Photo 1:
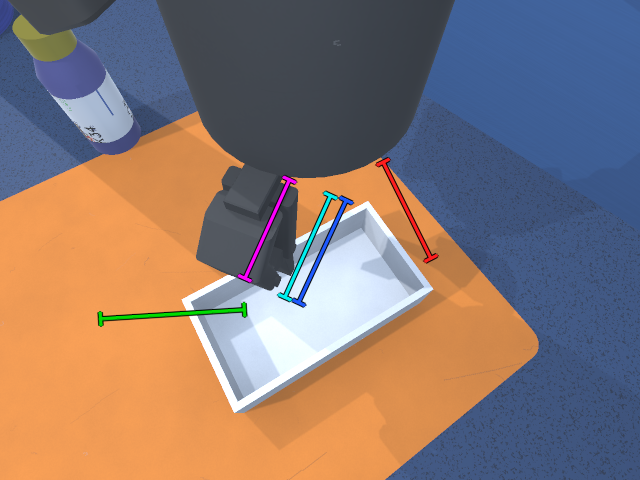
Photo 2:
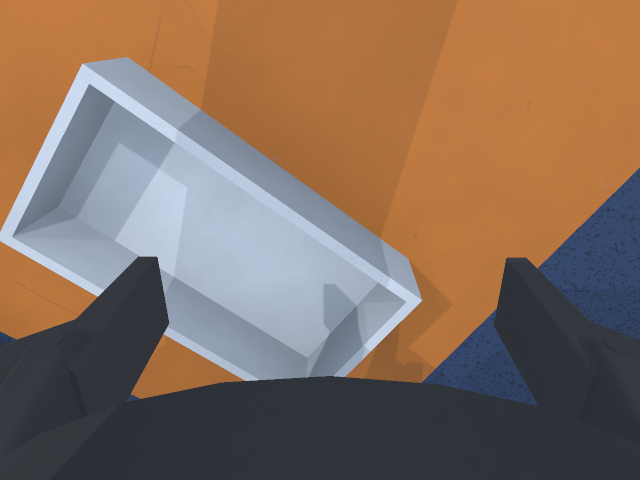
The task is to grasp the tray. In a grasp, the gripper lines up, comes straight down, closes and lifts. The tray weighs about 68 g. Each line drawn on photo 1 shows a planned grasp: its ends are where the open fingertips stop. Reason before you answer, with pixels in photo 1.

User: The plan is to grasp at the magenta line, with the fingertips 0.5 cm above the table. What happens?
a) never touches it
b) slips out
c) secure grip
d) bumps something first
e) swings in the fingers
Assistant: Open fingertips: (244, 278) and (289, 179)
Way in: a finger hits the tray at (244, 266).
Answer: d
